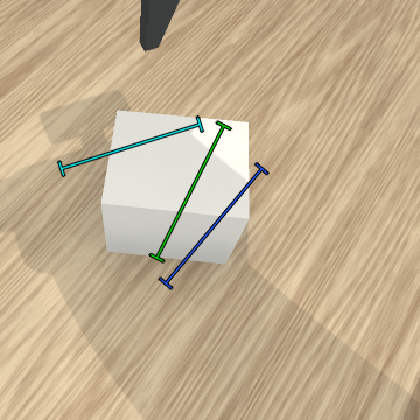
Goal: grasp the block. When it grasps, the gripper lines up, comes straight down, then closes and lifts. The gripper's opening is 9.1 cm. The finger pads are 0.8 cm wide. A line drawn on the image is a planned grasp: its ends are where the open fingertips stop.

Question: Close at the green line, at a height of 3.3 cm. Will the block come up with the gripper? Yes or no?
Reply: Yes
